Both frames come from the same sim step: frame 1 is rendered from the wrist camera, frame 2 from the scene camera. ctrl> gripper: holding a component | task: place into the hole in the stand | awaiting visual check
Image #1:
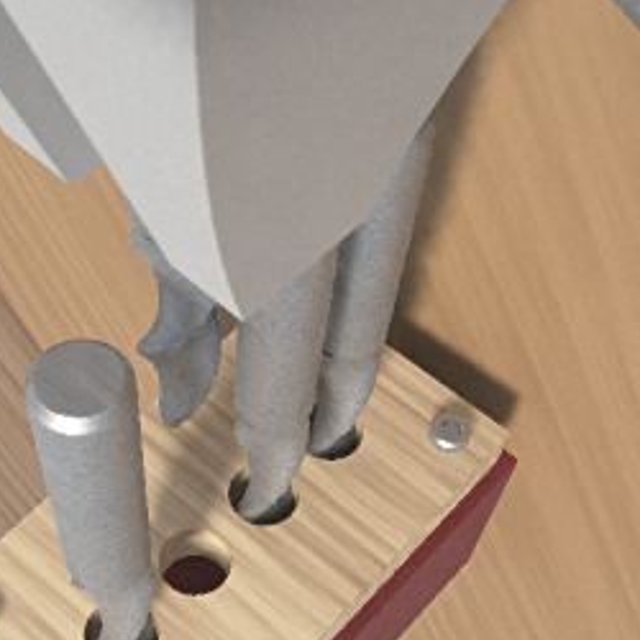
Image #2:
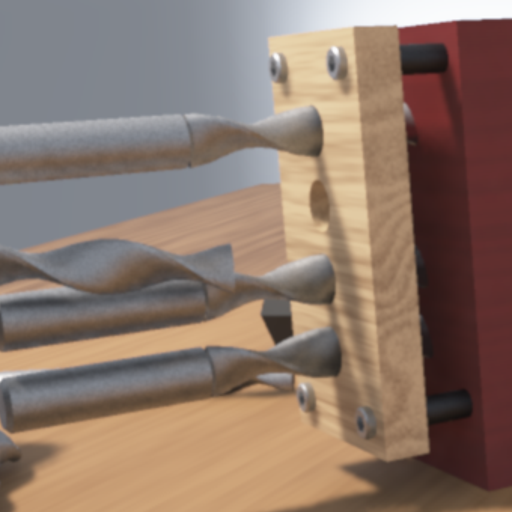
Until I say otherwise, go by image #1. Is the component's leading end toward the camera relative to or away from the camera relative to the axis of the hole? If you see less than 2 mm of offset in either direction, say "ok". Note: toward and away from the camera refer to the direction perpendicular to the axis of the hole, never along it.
away

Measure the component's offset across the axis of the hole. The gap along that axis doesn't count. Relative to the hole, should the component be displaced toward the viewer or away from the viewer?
Toward the viewer

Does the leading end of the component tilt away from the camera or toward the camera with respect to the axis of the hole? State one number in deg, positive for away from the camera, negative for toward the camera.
10.8
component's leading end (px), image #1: (177, 392)
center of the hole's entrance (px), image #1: (194, 561)
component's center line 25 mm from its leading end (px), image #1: (180, 287)
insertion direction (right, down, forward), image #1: [0.00, 0.47, 0.88]
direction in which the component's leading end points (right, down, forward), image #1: [-0.03, 0.29, 0.96]
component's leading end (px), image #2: (231, 267)
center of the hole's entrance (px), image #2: (319, 205)
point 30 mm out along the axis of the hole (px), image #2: (140, 225)
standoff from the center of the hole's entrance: 19.2 mm
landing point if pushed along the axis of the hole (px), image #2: (345, 253)
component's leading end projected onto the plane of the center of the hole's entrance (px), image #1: (180, 476)
